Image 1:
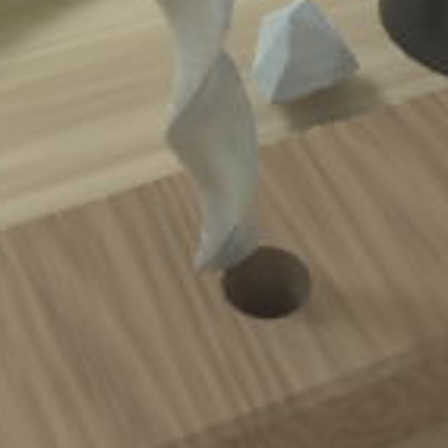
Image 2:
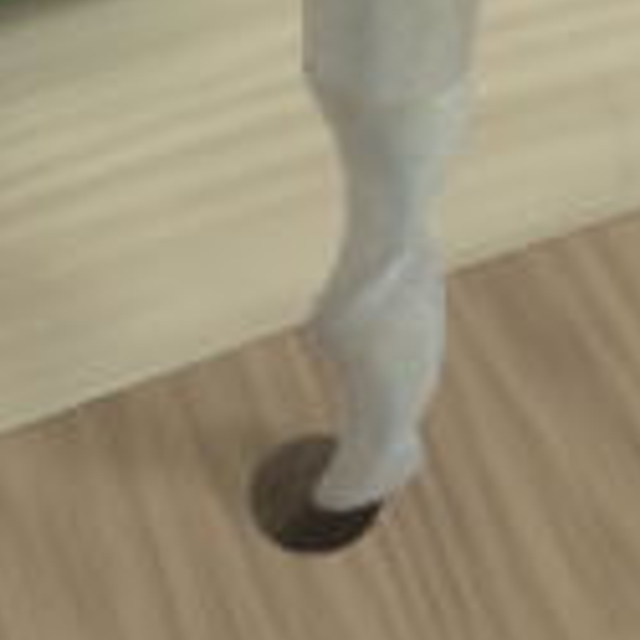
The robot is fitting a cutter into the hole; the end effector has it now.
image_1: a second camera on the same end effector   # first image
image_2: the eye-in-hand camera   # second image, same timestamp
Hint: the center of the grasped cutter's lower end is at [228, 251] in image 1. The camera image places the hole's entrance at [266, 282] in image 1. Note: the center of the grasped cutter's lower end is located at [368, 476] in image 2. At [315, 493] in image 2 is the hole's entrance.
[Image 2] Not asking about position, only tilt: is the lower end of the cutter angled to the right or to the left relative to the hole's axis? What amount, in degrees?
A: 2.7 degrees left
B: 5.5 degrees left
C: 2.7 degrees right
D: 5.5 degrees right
B
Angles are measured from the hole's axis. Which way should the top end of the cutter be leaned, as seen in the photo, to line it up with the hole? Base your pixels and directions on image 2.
Left
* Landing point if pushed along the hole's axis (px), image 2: [373, 506]
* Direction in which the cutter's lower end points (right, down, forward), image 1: [0.09, 0.63, 0.77]
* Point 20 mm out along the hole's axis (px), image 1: [272, 174]
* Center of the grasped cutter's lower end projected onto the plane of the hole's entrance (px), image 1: [227, 274]
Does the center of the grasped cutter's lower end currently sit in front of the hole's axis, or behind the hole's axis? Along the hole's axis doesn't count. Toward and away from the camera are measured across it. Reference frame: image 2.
In front
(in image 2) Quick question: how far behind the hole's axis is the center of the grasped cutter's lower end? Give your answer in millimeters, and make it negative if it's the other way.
-2
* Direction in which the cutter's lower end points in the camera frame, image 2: [-0.12, 0.48, 0.87]
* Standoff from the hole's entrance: 5 mm
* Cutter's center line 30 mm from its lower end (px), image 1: [200, 70]
